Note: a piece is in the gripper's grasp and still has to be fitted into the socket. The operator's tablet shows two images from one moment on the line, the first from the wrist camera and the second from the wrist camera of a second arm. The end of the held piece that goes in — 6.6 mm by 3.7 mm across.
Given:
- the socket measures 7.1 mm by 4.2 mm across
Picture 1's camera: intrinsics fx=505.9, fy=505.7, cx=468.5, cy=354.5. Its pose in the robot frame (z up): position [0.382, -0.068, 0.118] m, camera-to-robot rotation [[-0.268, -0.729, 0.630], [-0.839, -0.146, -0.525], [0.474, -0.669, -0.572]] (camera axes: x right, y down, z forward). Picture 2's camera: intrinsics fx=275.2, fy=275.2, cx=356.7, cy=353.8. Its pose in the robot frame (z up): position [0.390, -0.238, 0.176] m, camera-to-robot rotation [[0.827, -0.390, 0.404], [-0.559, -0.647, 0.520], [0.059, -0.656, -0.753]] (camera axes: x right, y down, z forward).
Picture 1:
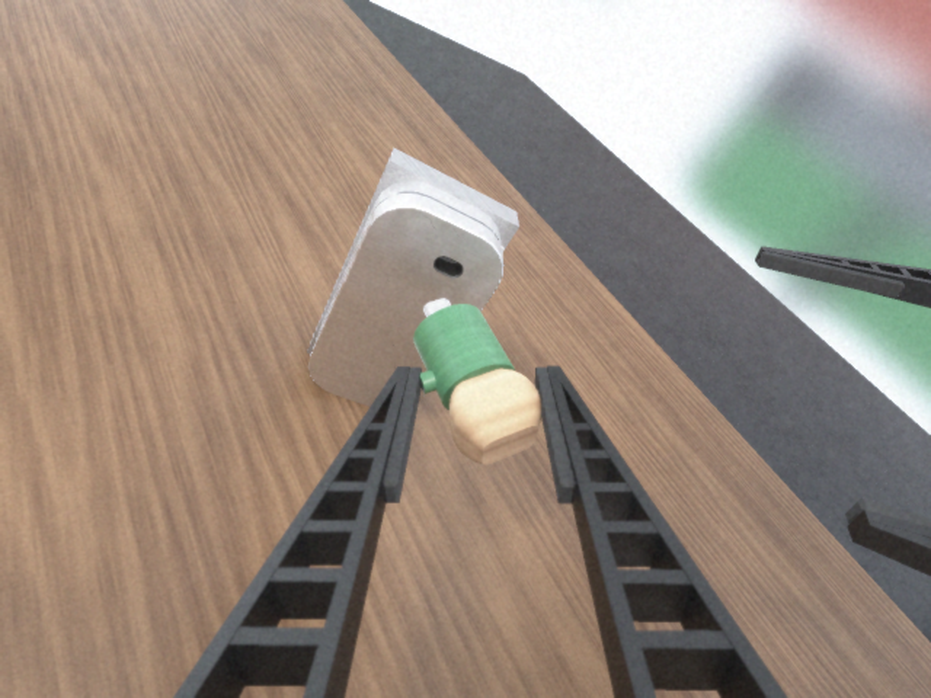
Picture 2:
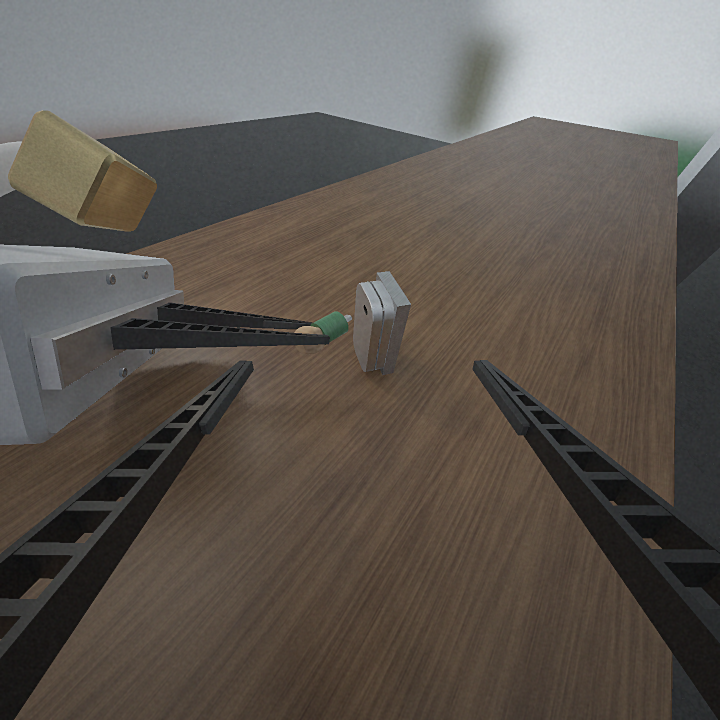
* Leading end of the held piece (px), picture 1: (435,305)
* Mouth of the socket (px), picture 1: (448,267)
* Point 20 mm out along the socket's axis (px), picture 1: (446,314)
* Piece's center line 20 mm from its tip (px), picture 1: (469,368)
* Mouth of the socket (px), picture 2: (365,309)
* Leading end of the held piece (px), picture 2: (349,317)
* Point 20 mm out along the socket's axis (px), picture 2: (336,314)
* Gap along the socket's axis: 11 mm
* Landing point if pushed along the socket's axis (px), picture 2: (364,314)
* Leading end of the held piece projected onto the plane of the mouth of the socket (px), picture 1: (437,280)

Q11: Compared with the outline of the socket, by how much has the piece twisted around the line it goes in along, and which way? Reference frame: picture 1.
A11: Anticlockwise, 30°.

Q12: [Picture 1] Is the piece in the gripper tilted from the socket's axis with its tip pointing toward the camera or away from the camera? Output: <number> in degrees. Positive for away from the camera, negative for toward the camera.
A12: -11

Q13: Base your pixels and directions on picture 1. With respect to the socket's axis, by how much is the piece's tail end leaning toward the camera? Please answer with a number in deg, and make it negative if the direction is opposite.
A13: -11

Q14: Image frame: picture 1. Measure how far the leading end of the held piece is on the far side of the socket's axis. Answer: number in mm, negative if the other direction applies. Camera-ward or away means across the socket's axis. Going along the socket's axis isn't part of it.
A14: 4

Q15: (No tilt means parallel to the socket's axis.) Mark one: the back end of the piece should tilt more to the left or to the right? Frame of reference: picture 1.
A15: left

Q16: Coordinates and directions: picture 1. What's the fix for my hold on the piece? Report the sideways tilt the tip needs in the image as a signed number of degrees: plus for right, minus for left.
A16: 24°

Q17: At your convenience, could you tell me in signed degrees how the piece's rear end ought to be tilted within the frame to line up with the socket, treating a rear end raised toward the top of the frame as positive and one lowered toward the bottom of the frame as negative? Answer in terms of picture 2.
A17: +17°

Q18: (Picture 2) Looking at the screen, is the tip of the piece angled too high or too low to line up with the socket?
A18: Too high
